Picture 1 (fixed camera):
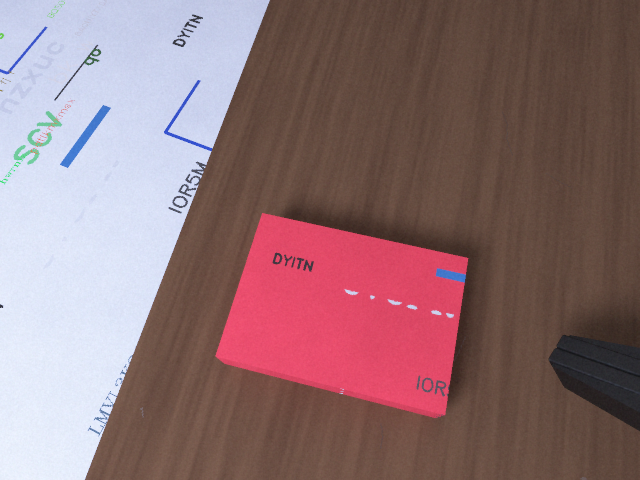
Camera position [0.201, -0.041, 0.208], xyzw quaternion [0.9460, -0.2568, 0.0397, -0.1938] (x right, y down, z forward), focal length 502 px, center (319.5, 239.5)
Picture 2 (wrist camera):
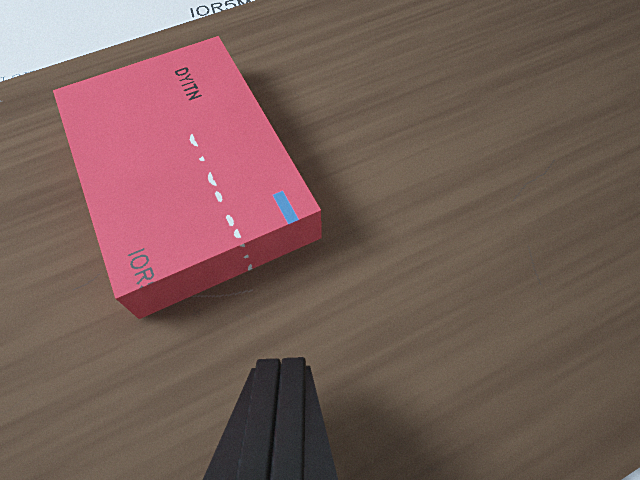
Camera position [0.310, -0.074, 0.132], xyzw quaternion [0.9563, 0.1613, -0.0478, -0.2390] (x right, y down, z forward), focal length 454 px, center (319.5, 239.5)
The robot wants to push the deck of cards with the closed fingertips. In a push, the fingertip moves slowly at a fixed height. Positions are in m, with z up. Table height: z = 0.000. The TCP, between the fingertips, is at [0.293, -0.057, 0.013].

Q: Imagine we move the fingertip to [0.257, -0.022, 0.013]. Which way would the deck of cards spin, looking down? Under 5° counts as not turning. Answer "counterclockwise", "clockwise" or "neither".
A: neither
